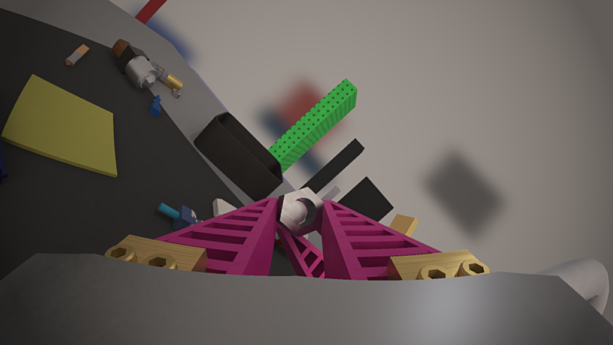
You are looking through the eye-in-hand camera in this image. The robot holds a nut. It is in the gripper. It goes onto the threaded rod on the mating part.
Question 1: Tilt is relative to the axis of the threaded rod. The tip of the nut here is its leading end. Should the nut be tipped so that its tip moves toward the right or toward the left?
Its tip should move toward the right.
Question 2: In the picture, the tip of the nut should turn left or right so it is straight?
right
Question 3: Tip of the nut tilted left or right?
Left
